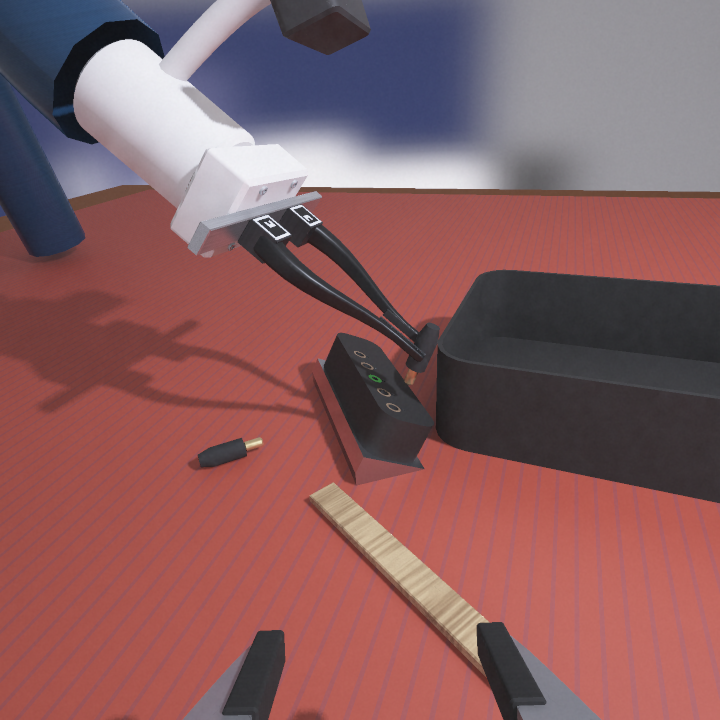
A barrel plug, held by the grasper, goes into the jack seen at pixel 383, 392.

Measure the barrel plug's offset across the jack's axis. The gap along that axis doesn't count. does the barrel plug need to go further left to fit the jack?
yes

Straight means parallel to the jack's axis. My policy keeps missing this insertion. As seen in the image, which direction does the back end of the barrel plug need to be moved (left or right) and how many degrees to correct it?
Right, 3 degrees

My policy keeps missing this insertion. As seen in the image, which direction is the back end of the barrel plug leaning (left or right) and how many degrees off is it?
Left, 3 degrees

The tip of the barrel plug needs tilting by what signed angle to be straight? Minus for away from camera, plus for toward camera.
+11°
